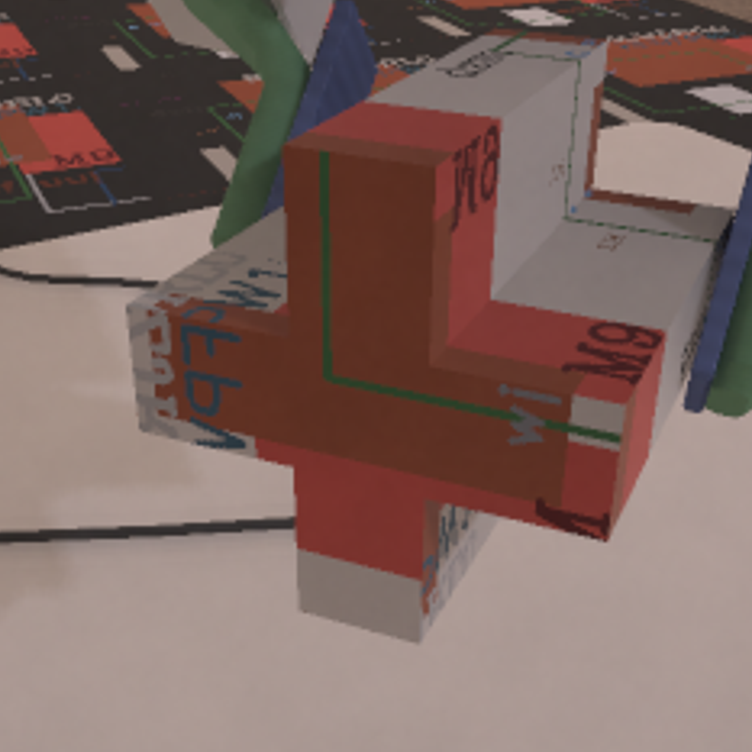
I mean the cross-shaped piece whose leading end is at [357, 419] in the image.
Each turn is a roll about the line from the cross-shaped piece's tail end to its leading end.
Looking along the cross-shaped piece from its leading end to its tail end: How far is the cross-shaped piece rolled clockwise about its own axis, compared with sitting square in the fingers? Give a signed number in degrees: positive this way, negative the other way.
-5
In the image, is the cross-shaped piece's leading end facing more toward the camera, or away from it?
toward
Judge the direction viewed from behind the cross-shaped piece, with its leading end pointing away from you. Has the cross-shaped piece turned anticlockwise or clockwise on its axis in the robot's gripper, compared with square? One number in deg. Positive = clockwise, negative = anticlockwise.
5
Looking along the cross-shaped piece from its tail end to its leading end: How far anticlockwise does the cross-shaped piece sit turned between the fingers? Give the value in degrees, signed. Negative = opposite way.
-5
